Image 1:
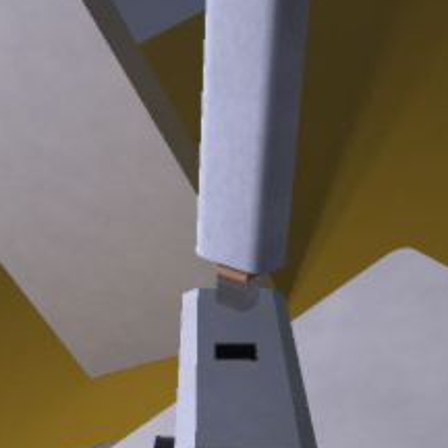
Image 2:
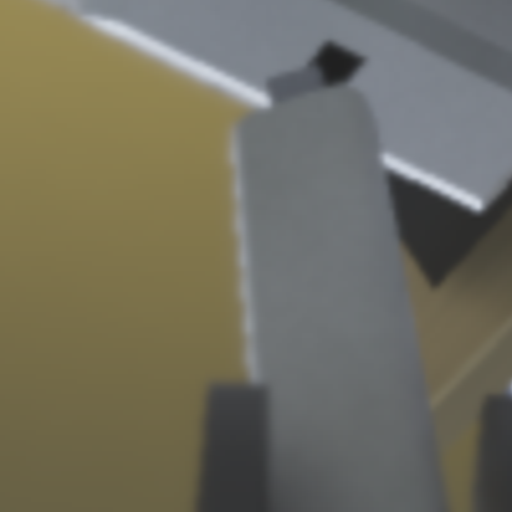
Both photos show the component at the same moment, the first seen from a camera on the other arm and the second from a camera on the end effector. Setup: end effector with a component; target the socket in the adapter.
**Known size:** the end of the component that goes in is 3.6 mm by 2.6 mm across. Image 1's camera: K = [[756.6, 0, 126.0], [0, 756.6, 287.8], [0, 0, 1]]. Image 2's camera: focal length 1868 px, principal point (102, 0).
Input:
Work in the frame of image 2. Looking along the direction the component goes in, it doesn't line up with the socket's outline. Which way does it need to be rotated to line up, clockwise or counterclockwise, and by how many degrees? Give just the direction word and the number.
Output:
counterclockwise 38
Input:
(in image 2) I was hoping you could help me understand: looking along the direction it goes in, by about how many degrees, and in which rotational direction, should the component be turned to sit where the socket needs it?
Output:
38° counterclockwise
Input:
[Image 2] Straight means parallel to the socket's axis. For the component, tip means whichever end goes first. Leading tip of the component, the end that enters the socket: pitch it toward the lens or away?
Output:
Toward the lens
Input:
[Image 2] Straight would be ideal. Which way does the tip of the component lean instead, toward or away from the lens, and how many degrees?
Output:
Away from the lens, 2°
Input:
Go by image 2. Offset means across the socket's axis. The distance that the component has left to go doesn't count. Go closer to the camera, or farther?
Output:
Farther.
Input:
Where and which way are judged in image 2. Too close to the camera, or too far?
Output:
Too close.
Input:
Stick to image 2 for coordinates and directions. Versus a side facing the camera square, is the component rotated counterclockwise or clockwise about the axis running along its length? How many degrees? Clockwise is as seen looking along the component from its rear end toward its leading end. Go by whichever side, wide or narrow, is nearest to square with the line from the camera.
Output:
Hard to tell from this view: probably between 8° clockwise and 21° counterclockwise. I'd look again from closer, or from another side.
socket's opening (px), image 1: (235, 351)
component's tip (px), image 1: (236, 303)
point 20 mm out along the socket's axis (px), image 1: (243, 163)
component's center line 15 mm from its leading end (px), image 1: (246, 163)
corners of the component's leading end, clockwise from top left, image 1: (215, 302), (230, 295), (258, 304), (243, 313)
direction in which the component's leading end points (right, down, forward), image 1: [0.00, 0.91, 0.42]
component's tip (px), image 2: (298, 85)
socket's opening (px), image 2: (330, 70)
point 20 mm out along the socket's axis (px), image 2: (363, 266)
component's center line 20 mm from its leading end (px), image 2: (324, 280)
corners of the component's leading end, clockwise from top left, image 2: (266, 78), (317, 61), (329, 92), (279, 108)
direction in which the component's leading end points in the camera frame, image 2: [0.02, -0.52, 0.85]
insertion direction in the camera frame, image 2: [0.00, -0.55, 0.83]
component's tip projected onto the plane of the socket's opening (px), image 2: (293, 51)
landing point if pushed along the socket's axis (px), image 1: (235, 336)
